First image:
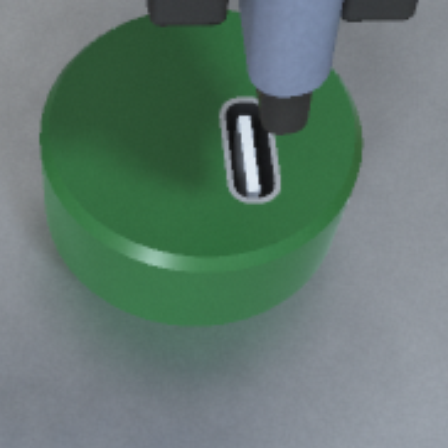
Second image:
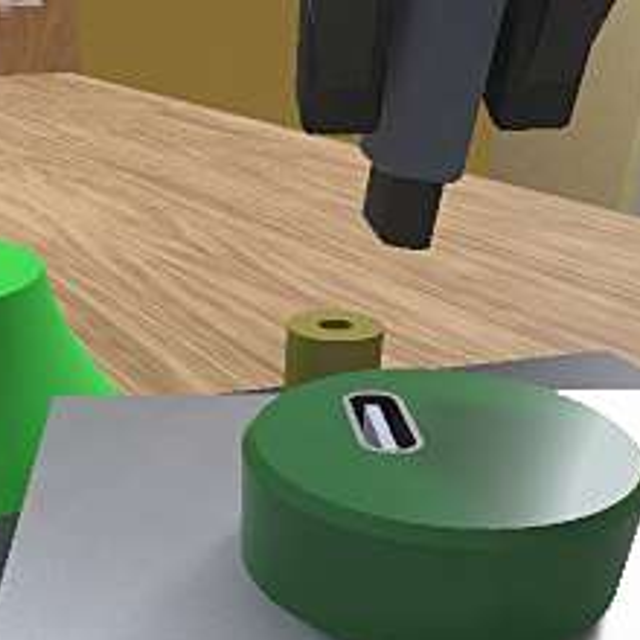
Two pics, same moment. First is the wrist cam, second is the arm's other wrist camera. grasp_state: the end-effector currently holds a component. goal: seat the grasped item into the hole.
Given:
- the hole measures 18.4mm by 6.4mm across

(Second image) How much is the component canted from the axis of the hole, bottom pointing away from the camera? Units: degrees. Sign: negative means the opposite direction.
-1.4
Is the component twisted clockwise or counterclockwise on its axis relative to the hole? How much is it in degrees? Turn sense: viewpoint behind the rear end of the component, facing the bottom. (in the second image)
0.0°
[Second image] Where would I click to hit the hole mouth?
[381, 420]
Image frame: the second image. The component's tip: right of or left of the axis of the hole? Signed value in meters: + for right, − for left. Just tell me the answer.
-0.0011
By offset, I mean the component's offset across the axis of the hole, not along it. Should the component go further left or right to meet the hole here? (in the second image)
right
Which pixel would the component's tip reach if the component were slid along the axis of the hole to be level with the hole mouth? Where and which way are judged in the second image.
[375, 397]
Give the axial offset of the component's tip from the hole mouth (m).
0.0208
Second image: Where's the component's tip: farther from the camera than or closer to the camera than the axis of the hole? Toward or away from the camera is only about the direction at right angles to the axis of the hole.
farther
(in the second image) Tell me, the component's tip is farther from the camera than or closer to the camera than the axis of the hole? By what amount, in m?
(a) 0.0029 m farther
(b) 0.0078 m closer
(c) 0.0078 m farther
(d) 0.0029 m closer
c
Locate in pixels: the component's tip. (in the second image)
[393, 231]
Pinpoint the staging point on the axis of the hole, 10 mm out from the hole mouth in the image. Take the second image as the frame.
[390, 342]
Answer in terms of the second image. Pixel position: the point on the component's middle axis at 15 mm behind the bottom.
[424, 85]
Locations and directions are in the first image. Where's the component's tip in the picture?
[278, 79]
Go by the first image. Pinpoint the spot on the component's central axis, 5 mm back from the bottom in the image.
[281, 47]
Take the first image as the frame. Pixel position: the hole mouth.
[249, 149]
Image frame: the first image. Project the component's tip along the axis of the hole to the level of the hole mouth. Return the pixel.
[251, 191]
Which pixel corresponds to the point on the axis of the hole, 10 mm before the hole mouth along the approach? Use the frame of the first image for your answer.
[261, 97]
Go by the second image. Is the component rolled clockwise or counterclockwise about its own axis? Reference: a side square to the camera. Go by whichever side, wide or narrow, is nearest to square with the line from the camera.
counterclockwise
